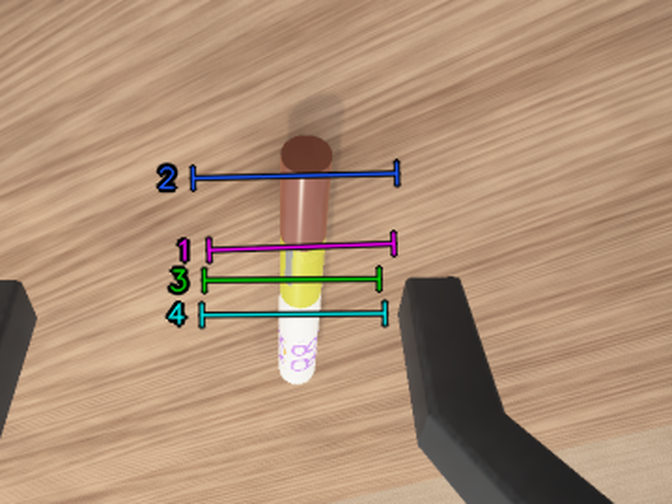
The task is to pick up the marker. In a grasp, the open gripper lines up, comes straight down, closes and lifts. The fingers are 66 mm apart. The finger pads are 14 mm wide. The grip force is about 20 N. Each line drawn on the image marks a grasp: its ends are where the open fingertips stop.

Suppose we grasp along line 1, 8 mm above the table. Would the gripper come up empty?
No
